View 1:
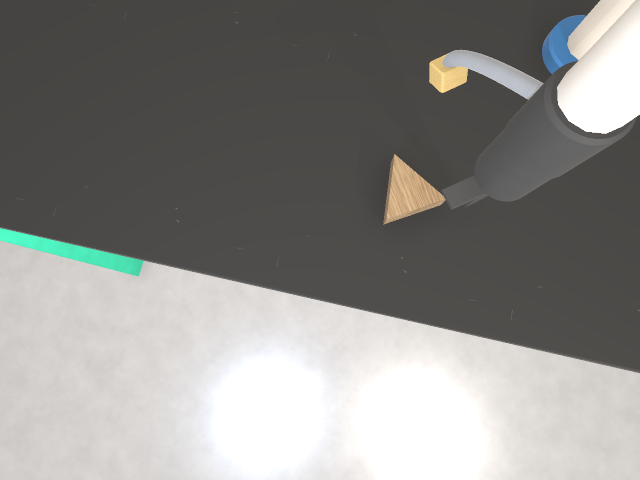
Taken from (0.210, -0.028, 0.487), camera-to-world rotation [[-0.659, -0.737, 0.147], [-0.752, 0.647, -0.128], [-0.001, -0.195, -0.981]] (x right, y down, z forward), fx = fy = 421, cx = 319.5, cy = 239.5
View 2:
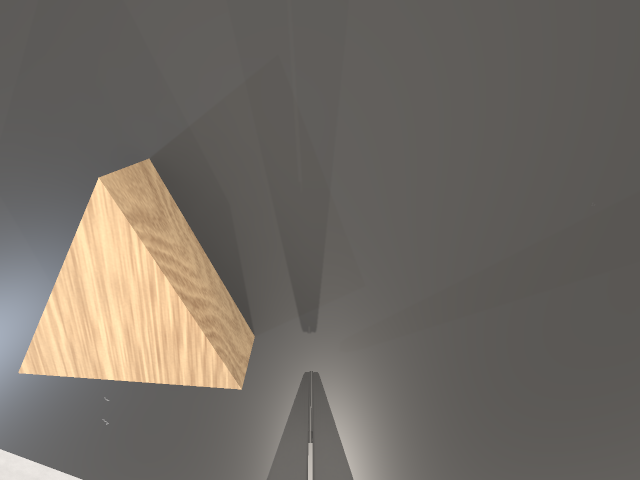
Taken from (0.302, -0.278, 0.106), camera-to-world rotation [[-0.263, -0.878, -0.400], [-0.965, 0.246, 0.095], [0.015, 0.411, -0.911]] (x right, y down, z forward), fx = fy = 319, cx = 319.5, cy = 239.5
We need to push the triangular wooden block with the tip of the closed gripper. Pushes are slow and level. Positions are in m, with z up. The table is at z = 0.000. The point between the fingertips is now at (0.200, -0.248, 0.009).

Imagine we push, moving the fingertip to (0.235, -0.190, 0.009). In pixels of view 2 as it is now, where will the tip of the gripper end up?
(142, 344)

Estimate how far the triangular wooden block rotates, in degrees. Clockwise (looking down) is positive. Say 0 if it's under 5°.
0

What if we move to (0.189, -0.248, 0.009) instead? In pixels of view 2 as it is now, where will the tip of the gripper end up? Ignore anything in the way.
(318, 395)
